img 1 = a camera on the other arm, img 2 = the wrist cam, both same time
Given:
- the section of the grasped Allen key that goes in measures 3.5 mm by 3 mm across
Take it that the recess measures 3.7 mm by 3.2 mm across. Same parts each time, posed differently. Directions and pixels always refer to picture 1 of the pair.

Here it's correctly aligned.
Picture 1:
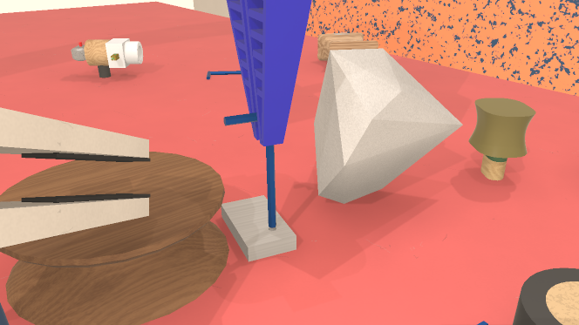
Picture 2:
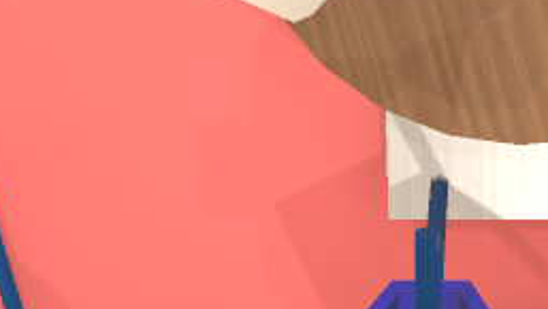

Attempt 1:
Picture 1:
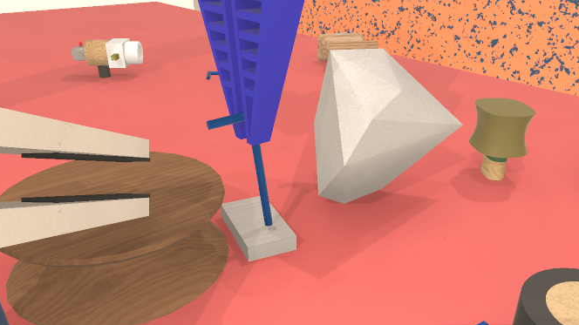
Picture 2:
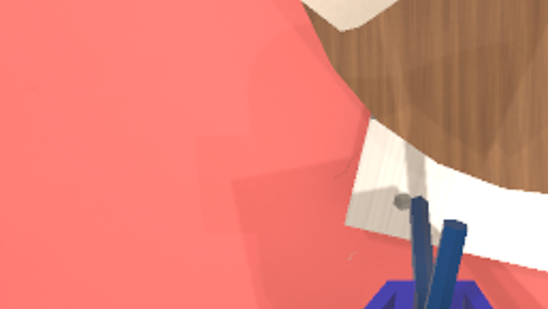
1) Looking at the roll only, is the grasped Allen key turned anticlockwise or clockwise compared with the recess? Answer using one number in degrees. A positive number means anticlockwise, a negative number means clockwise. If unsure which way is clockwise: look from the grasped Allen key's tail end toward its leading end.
+2
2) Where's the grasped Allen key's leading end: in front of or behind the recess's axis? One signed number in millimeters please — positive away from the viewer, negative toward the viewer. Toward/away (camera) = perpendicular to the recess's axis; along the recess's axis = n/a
+2.3
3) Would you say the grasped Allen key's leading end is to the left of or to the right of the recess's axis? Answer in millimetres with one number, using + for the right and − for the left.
-1.4
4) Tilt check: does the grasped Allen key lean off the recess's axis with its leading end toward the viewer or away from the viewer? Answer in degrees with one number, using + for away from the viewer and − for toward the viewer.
-1
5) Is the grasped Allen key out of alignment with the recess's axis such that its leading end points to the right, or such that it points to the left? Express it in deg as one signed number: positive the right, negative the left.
+6

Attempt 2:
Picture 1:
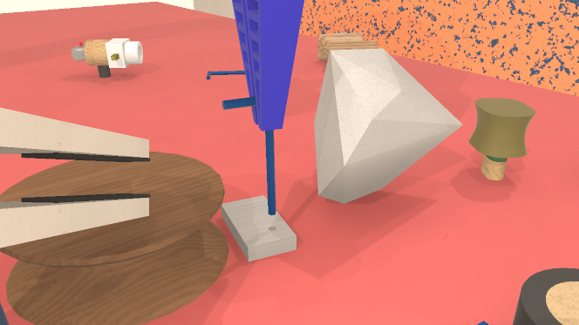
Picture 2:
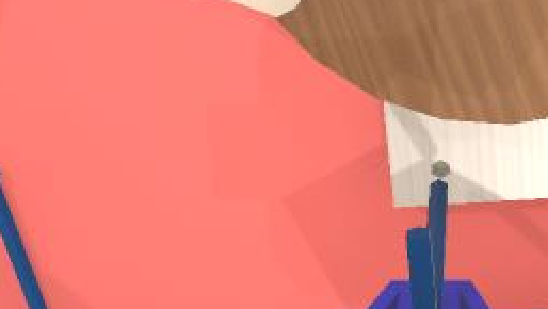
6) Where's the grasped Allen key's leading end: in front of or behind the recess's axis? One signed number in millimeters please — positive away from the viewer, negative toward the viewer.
0.0
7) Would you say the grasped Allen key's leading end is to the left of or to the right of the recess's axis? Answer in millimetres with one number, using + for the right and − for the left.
+0.1
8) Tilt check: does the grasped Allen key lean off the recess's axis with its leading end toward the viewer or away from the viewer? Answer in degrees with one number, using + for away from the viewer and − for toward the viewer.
0
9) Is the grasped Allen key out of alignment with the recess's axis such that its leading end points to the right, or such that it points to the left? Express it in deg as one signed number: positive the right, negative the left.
0

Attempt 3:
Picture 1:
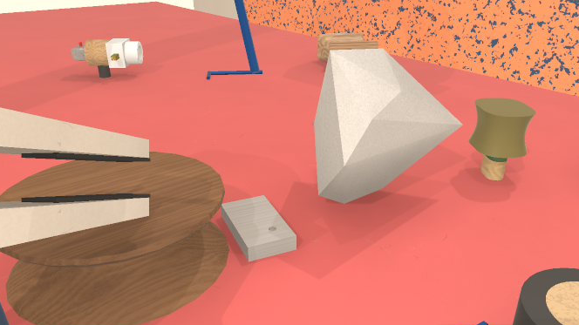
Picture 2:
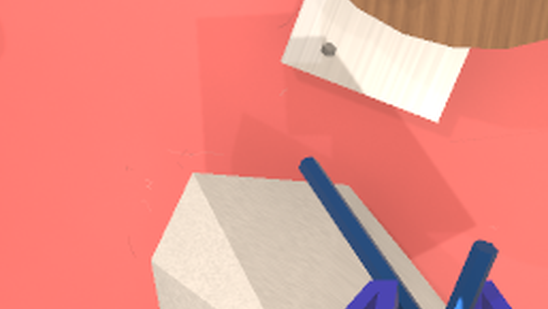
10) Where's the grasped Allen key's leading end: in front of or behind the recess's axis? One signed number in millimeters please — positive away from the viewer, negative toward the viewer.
+2.7
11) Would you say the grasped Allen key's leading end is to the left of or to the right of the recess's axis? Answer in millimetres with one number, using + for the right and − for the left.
-4.5
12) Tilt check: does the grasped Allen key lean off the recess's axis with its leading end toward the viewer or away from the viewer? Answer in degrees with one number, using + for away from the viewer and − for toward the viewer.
-28
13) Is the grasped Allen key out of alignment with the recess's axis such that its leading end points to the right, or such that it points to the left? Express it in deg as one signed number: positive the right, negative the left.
+11

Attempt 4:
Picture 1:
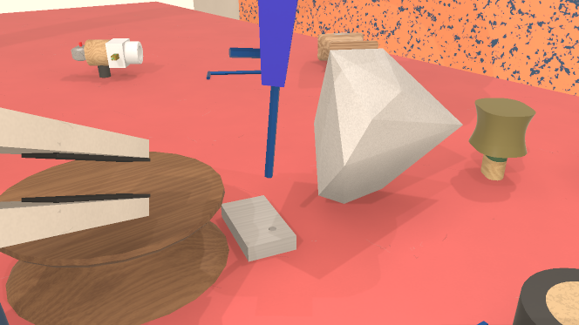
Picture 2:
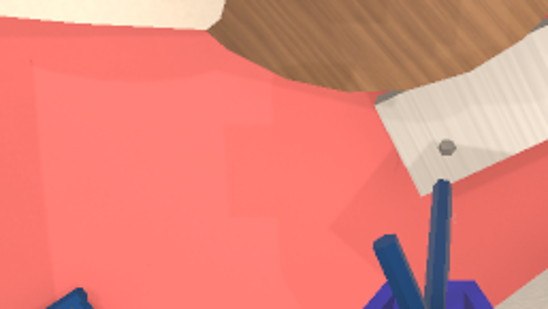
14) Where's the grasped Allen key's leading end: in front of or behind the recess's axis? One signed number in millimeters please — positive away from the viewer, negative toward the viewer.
-0.3
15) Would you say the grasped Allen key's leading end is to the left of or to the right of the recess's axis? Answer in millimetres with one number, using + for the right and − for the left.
-0.9
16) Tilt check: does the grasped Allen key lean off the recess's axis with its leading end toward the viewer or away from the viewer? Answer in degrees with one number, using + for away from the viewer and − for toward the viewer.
+1
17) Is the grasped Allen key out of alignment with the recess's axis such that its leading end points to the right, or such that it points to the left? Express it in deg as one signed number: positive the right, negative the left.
-5
